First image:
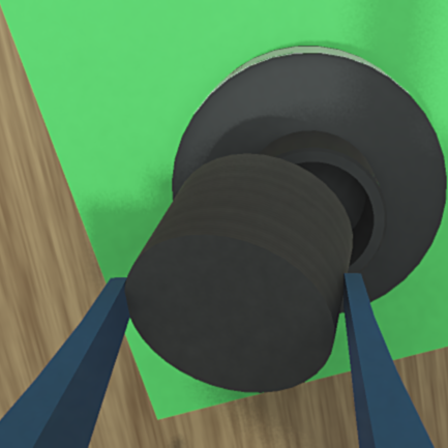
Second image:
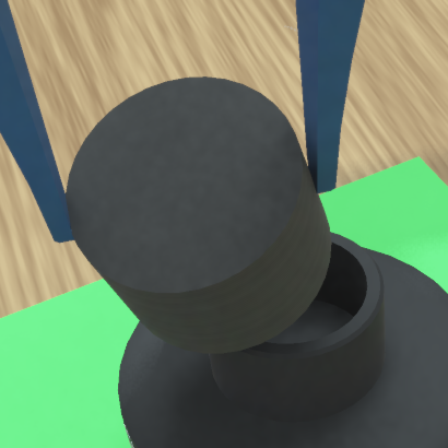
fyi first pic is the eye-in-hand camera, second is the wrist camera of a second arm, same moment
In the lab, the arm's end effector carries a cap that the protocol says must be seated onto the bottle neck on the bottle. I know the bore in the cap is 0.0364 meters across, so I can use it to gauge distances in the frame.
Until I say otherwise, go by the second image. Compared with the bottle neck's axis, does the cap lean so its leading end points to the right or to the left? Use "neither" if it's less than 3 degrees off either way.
Right
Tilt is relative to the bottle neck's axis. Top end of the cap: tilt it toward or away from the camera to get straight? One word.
away
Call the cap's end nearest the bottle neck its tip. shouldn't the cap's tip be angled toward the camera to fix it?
yes
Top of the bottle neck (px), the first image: (312, 221)
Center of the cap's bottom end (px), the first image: (262, 230)
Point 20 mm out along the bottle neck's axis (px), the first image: (315, 256)
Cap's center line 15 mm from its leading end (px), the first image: (243, 278)
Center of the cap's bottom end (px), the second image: (225, 253)
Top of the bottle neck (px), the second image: (290, 287)
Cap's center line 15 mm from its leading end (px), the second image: (201, 214)
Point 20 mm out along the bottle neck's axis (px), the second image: (282, 206)
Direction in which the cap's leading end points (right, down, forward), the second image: [0.16, 0.33, 0.93]
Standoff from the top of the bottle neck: 10.0 mm
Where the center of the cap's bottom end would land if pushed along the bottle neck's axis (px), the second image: (231, 292)
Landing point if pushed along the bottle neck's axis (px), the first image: (264, 214)
